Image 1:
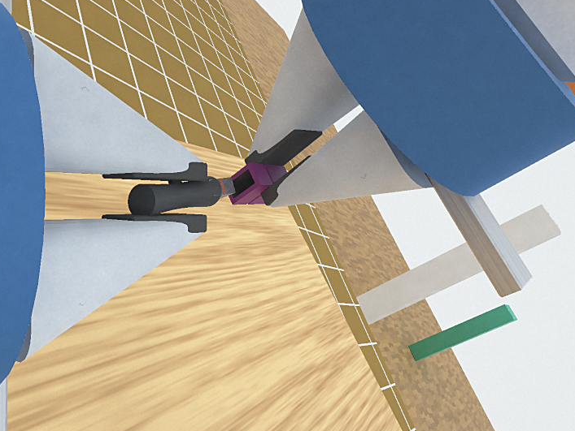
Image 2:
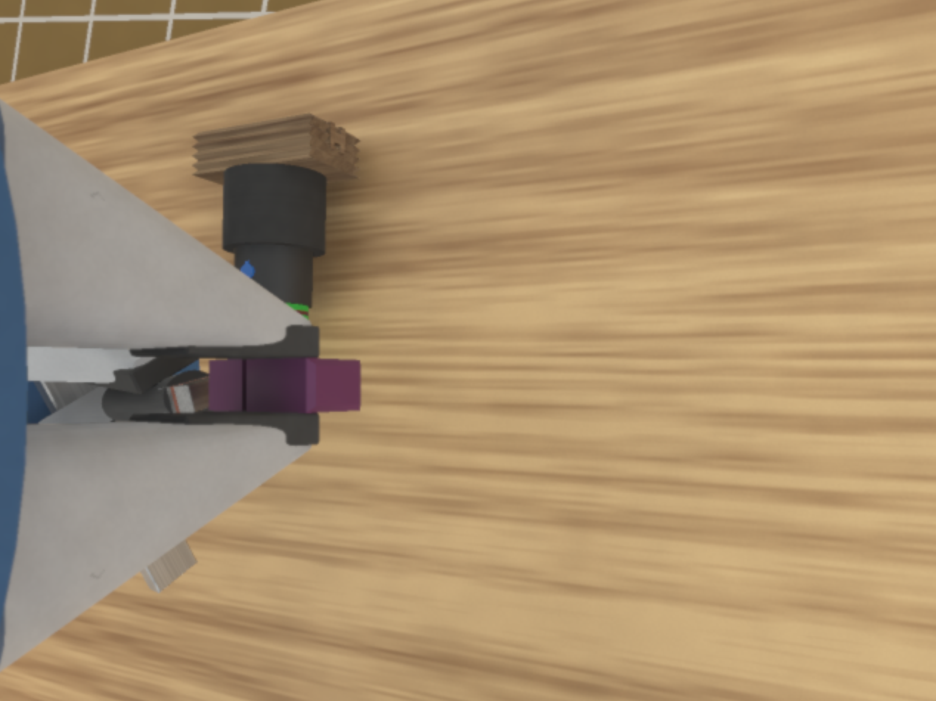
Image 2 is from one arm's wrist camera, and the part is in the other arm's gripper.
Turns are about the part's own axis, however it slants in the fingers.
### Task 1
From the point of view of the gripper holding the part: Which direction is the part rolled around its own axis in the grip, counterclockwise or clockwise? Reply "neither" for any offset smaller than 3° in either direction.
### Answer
Counterclockwise

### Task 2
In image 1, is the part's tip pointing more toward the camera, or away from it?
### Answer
Away

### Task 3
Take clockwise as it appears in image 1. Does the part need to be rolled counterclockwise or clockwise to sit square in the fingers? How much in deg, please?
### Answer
17° clockwise

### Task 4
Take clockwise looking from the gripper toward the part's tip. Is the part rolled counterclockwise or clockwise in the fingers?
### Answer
Counterclockwise
